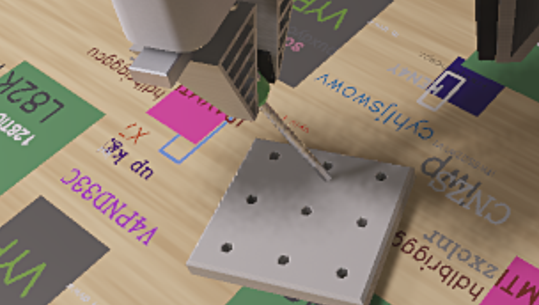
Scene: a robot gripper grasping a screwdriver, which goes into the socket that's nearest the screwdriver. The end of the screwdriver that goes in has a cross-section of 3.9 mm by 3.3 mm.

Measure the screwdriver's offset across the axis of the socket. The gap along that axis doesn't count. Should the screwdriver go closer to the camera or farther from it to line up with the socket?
Farther
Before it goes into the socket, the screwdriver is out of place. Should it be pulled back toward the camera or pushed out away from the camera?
Pushed out
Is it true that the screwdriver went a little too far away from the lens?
No
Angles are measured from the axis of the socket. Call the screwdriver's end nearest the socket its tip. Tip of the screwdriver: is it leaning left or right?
Right.
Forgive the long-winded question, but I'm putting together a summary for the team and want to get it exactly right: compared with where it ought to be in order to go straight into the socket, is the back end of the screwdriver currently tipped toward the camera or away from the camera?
Away
